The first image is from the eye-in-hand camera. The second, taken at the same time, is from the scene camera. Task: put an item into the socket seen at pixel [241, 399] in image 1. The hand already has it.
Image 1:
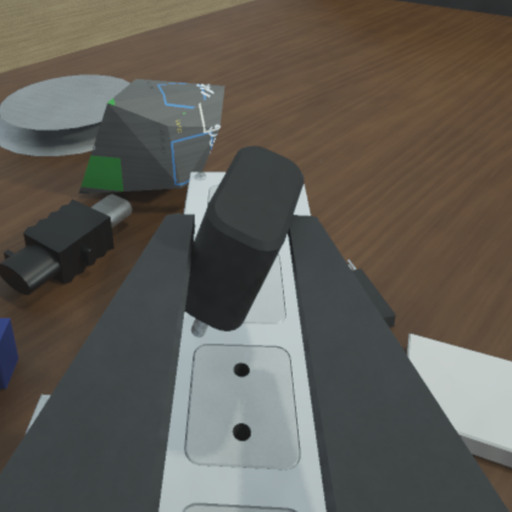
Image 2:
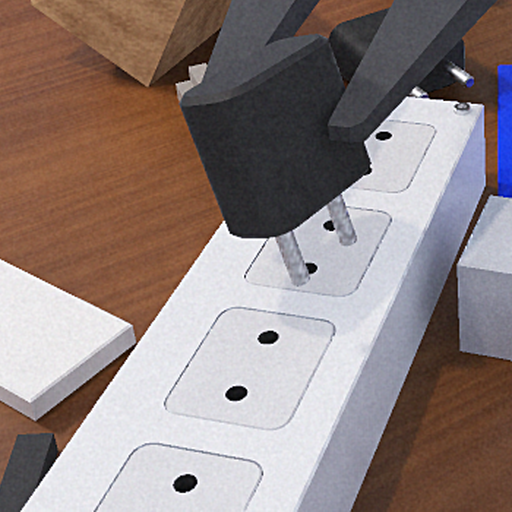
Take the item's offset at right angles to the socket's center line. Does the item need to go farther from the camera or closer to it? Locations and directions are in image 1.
Closer to the camera, by 21.5 mm.

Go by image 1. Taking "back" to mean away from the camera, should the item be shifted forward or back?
forward

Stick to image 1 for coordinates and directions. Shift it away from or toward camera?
Toward

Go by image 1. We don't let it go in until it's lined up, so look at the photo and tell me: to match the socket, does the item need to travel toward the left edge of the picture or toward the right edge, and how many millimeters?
Toward the right edge, 9.0 mm

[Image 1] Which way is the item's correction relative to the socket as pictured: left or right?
Right

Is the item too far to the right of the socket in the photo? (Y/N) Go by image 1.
N

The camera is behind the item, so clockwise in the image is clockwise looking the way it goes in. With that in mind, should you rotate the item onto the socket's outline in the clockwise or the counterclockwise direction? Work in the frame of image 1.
Rotate it in the counterclockwise direction.

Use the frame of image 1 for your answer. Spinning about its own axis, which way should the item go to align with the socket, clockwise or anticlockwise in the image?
It should go anticlockwise.

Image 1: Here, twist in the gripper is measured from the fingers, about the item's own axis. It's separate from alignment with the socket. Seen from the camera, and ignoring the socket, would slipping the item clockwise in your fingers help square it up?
No

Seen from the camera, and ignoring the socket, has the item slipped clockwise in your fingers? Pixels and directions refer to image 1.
Yes

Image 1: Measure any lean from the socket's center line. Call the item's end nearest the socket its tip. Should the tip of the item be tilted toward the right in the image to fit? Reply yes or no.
yes

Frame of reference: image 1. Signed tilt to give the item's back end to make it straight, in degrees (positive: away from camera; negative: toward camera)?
+10°
